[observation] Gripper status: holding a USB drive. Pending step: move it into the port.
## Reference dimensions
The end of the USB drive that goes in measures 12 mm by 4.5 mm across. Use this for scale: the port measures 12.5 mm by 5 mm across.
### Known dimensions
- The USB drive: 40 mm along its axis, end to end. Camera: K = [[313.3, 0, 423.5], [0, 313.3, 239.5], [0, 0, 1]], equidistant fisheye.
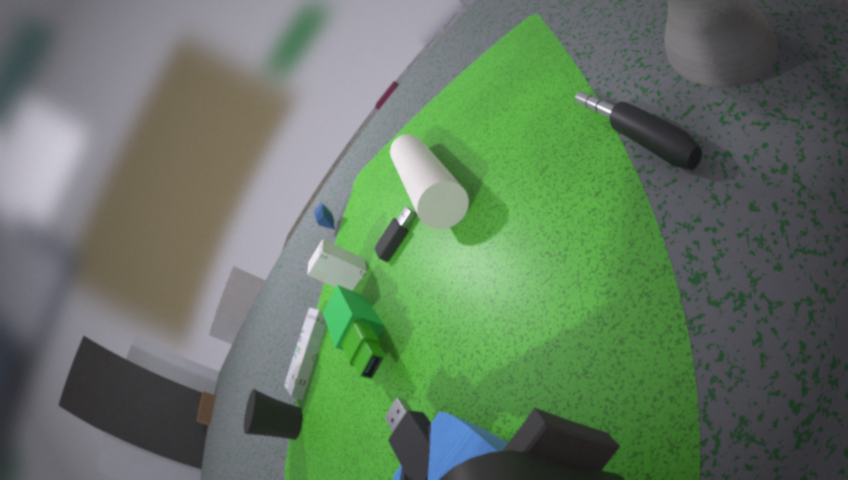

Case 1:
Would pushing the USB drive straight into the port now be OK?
Yes. It's lined up and straight, so slide it straight in.
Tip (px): [394, 408]
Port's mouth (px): [372, 366]
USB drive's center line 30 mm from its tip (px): [424, 457]
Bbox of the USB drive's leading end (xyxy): [384, 397, 405, 418]
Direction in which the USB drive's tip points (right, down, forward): [-0.43, -0.23, 0.87]
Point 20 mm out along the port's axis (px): [384, 390]
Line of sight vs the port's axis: 40°
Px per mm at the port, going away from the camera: 1.5
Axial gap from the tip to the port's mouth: 32.7 mm
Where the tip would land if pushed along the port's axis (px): [372, 366]
